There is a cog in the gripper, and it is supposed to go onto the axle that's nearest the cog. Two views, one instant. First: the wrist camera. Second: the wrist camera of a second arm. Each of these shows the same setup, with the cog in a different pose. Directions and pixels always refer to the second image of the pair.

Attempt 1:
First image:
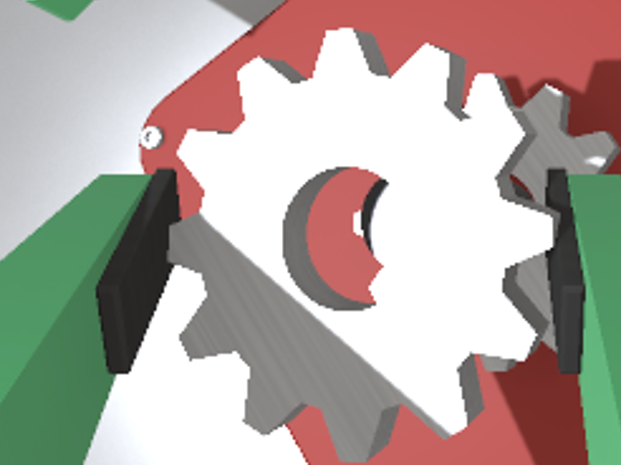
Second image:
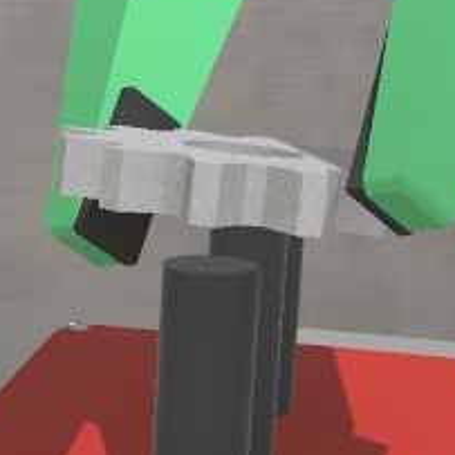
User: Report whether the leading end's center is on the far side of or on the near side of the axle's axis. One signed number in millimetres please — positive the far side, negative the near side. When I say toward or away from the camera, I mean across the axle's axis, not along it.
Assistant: 0
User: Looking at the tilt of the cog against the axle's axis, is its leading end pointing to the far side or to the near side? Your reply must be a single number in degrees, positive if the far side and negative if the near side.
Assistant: -3
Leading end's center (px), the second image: [237, 204]
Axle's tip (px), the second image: [212, 265]
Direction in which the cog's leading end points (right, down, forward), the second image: [-0.11, 0.99, 0.11]

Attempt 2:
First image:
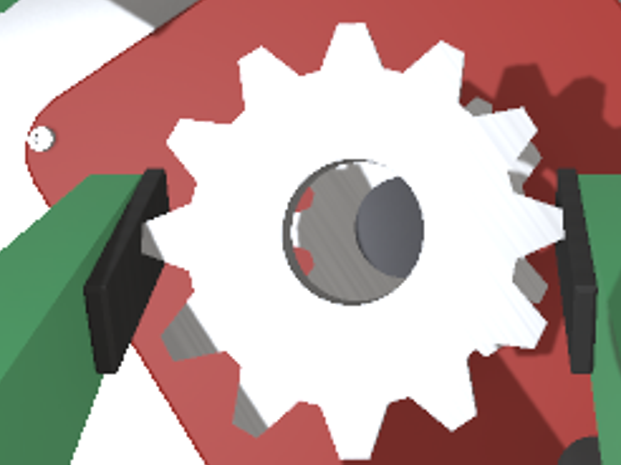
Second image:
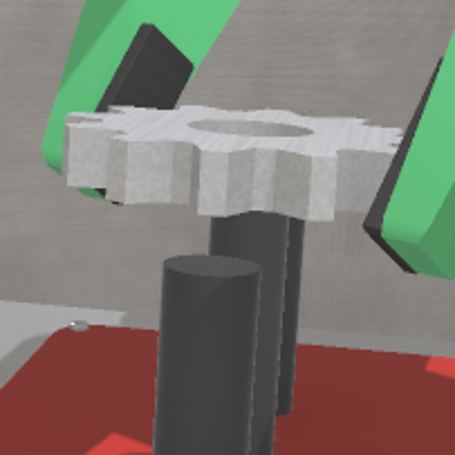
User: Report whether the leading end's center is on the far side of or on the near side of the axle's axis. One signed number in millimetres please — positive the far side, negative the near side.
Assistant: -3
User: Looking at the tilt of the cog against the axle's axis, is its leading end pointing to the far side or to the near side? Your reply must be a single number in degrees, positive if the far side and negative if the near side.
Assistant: 0
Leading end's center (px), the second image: [246, 184]
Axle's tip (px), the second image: [212, 265]
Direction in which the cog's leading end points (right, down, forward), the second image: [-0.06, 0.99, 0.16]

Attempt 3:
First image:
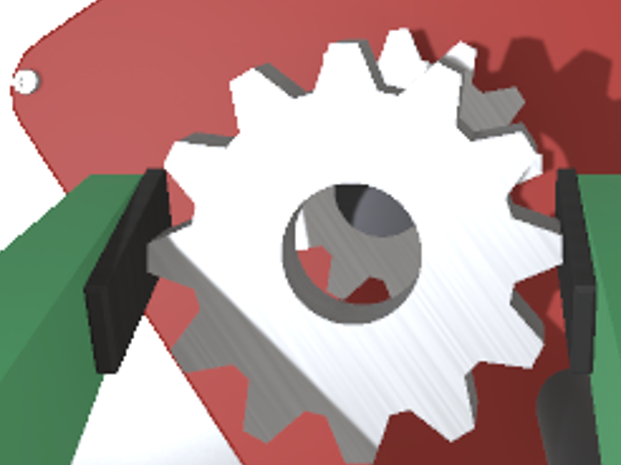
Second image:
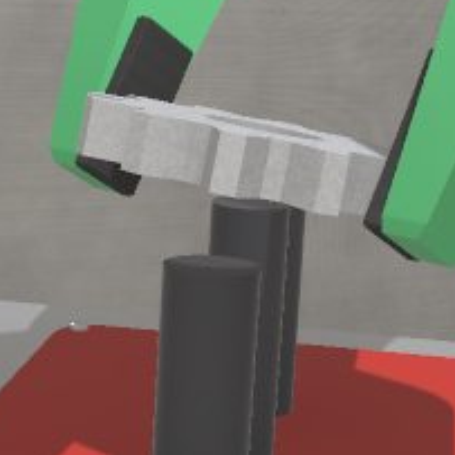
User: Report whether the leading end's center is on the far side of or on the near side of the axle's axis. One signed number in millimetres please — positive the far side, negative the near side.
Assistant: 3
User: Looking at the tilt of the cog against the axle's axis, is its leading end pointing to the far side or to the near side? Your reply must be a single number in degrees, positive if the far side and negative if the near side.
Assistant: -3
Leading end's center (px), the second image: [253, 182]
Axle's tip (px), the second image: [212, 265]
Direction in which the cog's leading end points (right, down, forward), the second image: [-0.19, 0.98, 0.10]

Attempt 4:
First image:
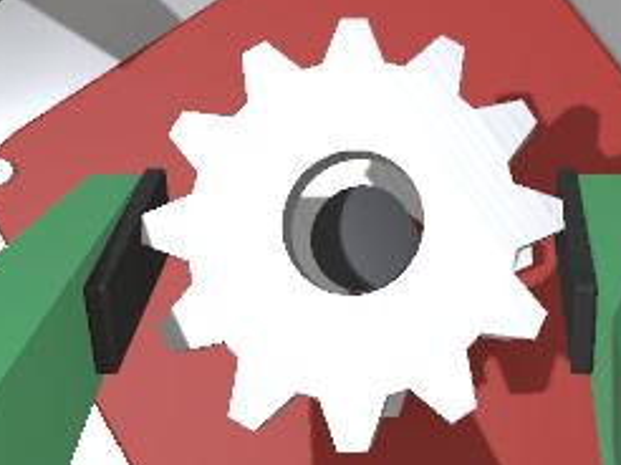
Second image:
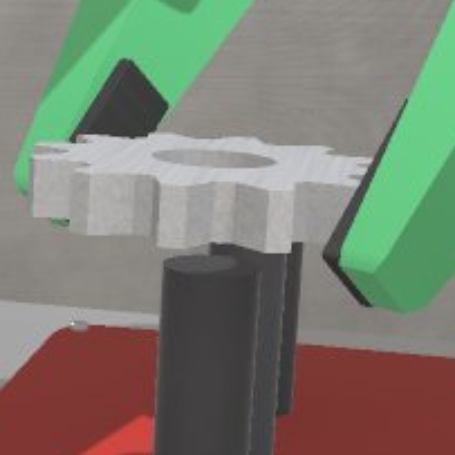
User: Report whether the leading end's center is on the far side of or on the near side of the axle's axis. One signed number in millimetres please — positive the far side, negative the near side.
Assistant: 0
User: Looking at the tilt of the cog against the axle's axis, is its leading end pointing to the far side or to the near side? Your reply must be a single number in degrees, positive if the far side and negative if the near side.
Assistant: 0
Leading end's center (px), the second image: [210, 213]
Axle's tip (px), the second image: [212, 265]
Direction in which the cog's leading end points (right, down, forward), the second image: [-0.06, 0.99, 0.16]

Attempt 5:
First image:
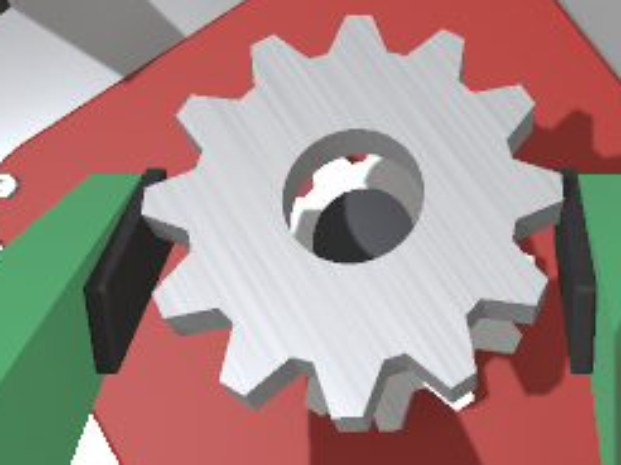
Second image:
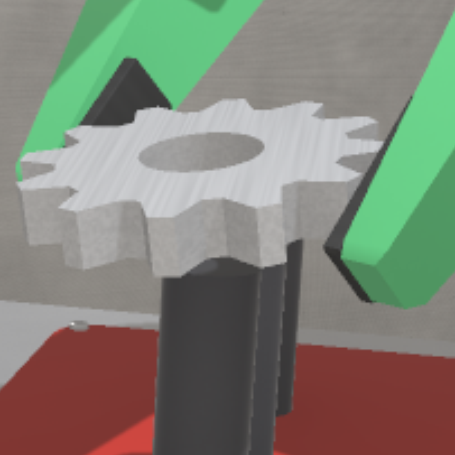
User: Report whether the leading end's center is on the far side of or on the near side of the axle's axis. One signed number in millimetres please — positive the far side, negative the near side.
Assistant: -1
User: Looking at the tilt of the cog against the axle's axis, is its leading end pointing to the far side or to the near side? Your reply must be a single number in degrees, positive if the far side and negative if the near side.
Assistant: 10
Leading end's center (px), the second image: [206, 205]
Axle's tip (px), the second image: [212, 265]
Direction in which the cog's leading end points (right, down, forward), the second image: [0.10, 0.94, 0.32]

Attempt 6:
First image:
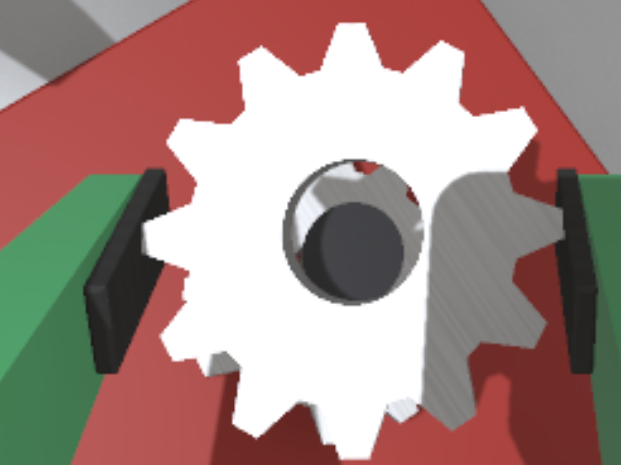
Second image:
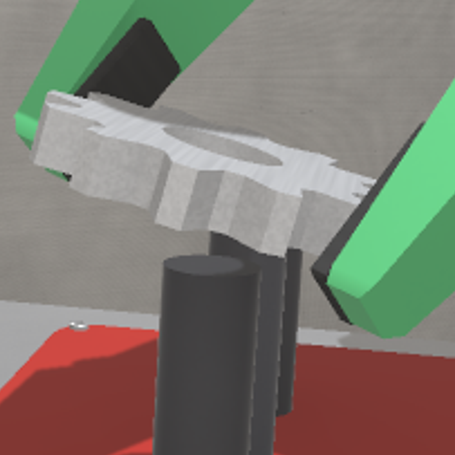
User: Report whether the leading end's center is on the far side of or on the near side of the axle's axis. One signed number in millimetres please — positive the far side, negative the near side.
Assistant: -1
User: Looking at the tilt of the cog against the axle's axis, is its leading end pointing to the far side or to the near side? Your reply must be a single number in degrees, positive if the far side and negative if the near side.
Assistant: 1
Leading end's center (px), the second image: [207, 199]
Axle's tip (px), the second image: [212, 265]
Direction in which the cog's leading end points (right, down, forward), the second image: [-0.28, 0.95, 0.17]
